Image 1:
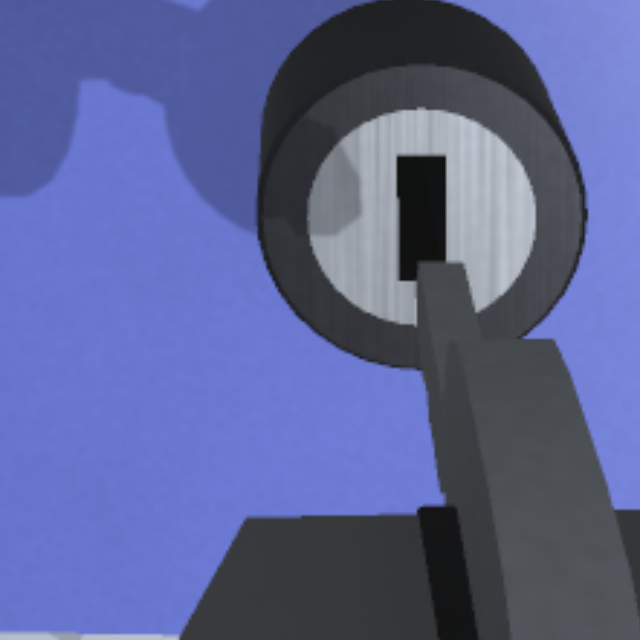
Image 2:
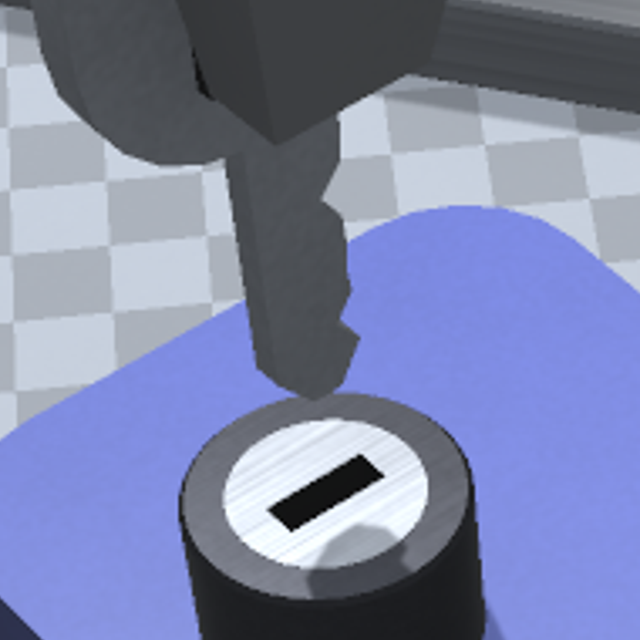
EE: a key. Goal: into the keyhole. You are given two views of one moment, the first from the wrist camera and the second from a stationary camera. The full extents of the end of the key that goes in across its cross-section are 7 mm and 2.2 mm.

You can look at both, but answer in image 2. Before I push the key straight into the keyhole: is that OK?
Yes. It's lined up and straight, so guide it straight in.
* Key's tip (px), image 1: (437, 301)
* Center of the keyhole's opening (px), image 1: (421, 218)
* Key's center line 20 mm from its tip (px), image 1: (482, 532)
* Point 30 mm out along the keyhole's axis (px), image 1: (476, 530)
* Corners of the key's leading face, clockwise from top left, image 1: (415, 282), (459, 281), (460, 320), (417, 321)
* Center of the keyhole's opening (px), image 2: (326, 493)
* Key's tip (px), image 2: (317, 384)
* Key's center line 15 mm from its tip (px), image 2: (292, 202)
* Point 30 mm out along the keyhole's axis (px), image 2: (277, 133)
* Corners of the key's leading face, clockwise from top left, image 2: (293, 383), (319, 367), (342, 385), (315, 402)
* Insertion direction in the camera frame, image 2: [-0.01, 0.62, 0.78]
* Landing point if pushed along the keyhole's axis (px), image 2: (331, 487)
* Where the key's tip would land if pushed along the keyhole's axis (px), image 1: (424, 227)

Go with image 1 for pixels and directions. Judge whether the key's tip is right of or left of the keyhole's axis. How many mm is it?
0 mm
